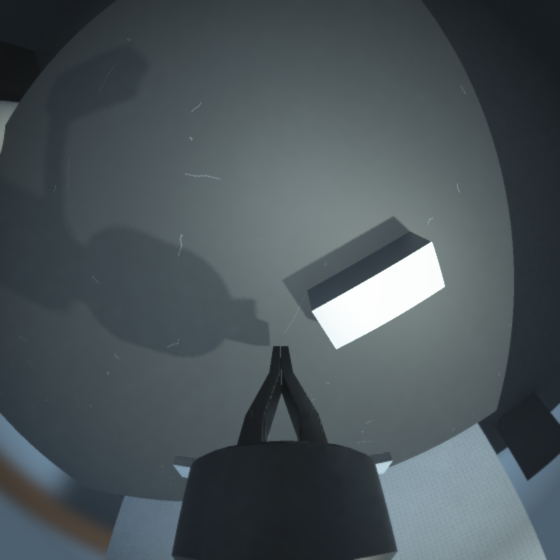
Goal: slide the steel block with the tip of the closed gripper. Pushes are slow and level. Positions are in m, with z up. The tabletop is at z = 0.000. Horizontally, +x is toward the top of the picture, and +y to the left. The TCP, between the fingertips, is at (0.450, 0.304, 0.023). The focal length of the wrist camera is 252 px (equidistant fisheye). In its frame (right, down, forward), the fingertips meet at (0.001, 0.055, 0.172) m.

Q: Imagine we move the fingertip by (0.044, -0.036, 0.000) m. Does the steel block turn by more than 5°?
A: Yes

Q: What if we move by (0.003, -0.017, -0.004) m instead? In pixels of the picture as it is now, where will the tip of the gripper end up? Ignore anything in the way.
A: (304, 350)

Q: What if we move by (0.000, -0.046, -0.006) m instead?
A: (342, 351)

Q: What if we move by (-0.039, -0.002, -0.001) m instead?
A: (283, 393)
